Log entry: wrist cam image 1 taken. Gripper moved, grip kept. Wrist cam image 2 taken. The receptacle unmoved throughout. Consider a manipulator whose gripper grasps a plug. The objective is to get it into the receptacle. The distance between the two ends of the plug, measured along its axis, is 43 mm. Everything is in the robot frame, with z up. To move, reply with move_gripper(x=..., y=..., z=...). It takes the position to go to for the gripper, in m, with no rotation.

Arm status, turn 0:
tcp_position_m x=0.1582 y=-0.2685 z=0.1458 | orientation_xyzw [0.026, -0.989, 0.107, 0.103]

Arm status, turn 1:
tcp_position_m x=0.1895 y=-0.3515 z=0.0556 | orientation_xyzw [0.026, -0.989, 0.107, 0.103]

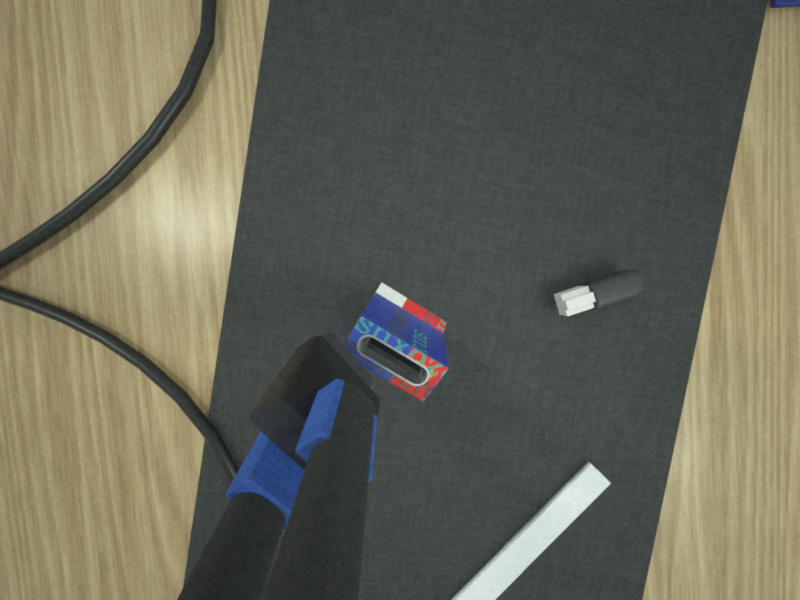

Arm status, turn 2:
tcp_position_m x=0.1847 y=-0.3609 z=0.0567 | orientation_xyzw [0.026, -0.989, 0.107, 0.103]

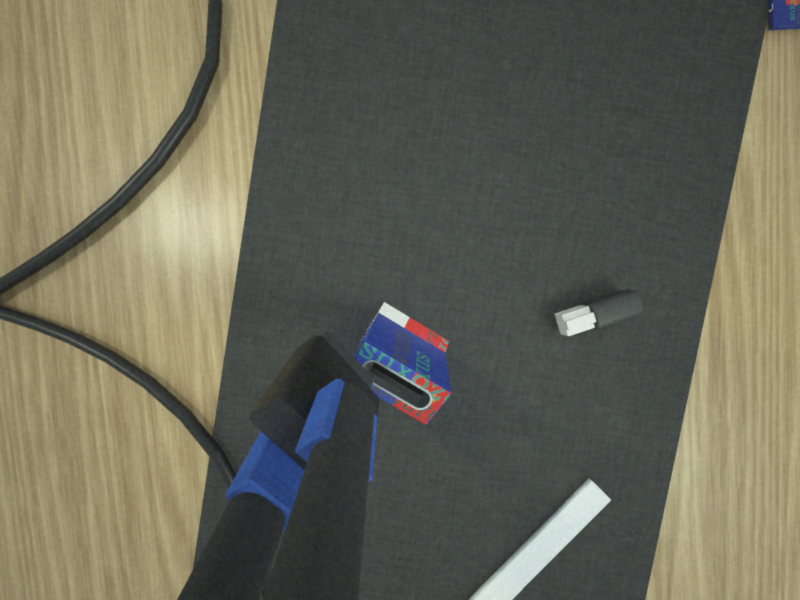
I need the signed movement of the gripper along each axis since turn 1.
x=-0.0048 y=-0.0094 z=0.0011
